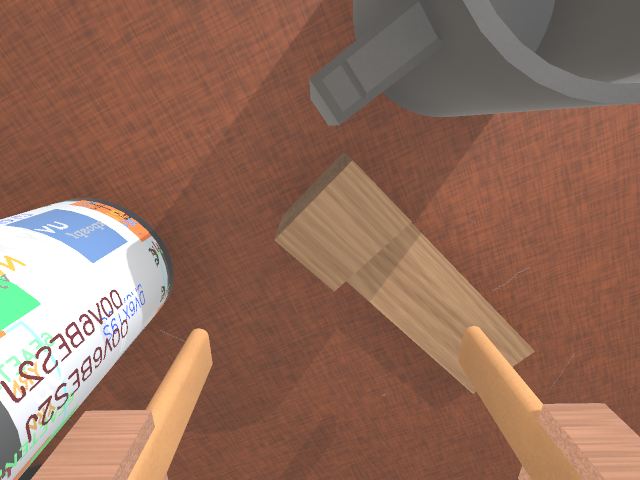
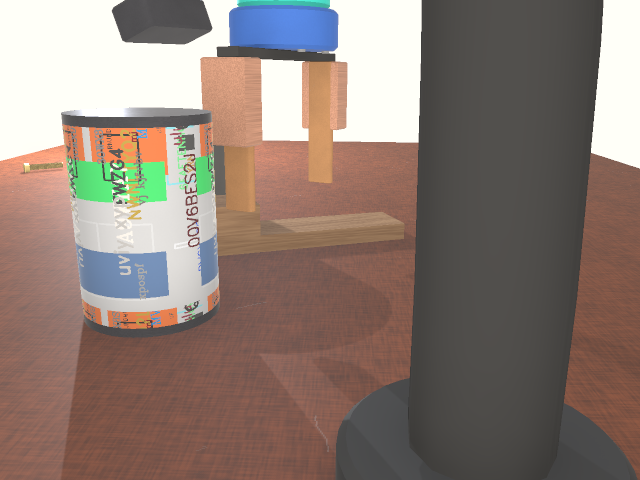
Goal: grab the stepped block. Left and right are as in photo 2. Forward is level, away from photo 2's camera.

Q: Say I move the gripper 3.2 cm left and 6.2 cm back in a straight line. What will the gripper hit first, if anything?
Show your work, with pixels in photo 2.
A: Path of the gripper's tip: (285, 194) to (228, 214)
Height above the table: 4.6 cm to 4.6 cm
After 1.5 cm, a finger hits the can at (188, 108).
Answer: The can
